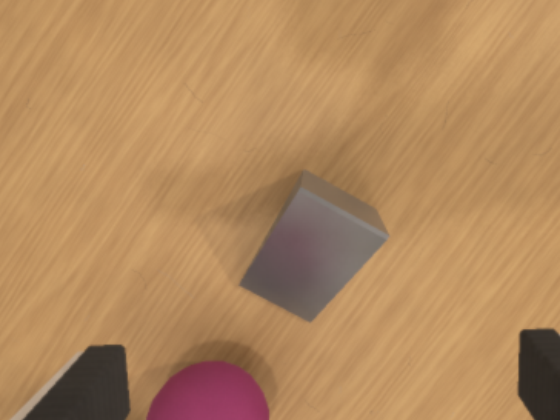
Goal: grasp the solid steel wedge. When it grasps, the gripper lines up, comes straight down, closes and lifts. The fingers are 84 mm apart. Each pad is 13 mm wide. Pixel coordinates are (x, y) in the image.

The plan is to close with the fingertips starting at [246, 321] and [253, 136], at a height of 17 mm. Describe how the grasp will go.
It slips out of the fingers as they lift.
